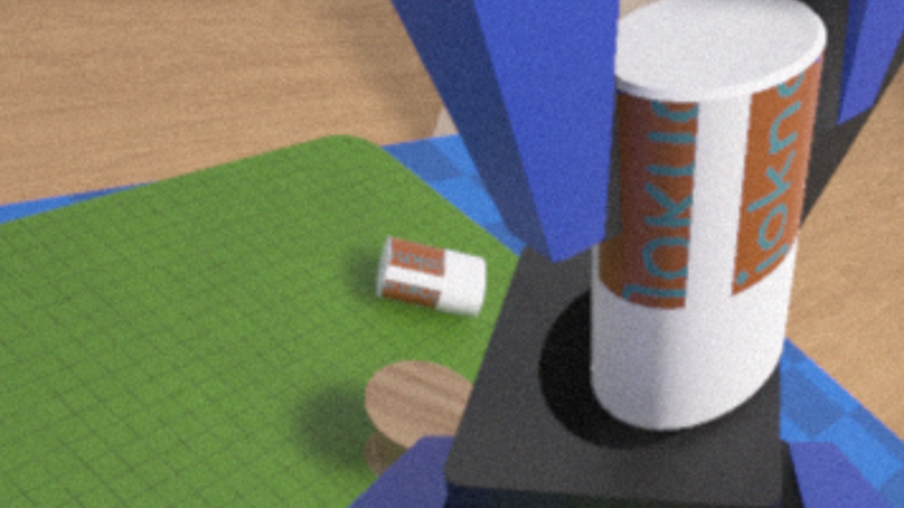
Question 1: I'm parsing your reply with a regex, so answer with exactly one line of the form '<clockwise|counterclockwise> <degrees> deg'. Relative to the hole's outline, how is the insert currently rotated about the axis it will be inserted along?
clockwise 23 deg
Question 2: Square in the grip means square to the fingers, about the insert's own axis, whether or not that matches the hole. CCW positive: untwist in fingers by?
-19°
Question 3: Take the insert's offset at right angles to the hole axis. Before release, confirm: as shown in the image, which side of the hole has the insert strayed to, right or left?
Right
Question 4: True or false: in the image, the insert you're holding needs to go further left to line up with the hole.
True
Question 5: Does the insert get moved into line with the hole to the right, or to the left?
left
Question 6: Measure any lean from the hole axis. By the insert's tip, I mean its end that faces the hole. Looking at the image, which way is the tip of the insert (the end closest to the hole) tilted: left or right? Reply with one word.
left
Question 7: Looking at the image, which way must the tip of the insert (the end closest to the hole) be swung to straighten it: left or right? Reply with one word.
right
